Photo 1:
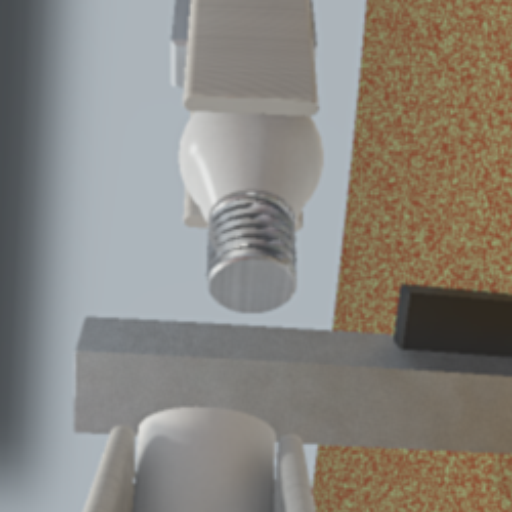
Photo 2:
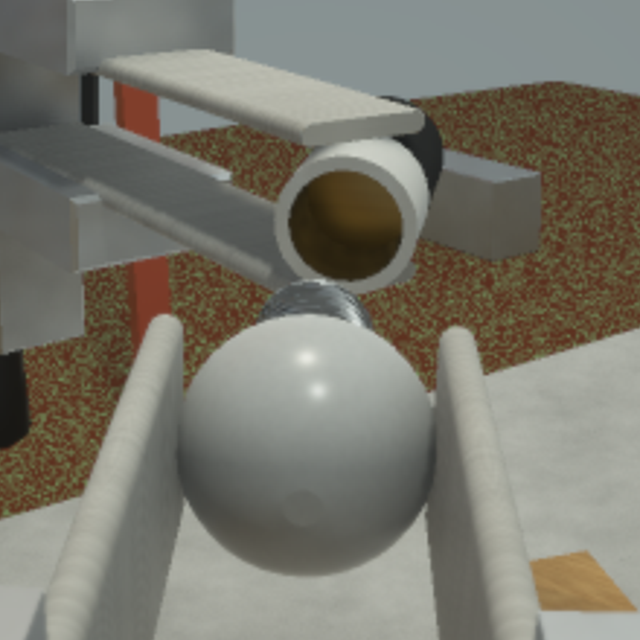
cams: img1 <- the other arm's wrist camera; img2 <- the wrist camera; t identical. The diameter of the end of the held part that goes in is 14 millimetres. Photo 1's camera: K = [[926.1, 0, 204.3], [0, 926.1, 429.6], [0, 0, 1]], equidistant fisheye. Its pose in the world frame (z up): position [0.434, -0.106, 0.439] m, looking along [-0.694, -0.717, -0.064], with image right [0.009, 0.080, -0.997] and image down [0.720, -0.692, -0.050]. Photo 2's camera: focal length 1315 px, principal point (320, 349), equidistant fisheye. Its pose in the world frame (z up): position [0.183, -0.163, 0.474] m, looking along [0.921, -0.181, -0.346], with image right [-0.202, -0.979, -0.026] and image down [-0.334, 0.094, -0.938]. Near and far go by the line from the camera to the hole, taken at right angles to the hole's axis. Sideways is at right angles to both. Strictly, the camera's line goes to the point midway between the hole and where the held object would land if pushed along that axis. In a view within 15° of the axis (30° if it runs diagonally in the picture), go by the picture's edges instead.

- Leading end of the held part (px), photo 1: (251, 287)
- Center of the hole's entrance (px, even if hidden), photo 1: (207, 434)
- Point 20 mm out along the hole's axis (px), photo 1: (213, 309)
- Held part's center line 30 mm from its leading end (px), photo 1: (251, 155)
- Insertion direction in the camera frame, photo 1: [-0.05, 0.92, -0.38]
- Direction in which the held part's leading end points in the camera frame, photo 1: [-0.03, 0.85, -0.52]
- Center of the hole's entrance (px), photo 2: (345, 226)
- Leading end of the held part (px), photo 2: (313, 333)
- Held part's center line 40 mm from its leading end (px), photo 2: (303, 499)
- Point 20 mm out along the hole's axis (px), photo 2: (318, 275)
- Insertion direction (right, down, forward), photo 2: [0.17, -0.37, 0.91]
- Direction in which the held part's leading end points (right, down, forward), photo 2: [0.02, -0.37, 0.93]
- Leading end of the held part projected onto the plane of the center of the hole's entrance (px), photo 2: (346, 266)
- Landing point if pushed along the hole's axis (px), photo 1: (246, 437)

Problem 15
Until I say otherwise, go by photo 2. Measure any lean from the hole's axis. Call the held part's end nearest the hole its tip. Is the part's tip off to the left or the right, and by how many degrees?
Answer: The left, 7.7°

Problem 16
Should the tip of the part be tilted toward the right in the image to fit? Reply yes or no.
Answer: yes

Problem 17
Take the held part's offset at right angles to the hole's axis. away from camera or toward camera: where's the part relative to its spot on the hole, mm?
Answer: away from camera, 5 mm

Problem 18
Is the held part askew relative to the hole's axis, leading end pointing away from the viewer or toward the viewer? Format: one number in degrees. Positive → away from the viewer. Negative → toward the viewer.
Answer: 4.4

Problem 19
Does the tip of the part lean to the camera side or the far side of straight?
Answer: It leans to the far side, by 4.4°.
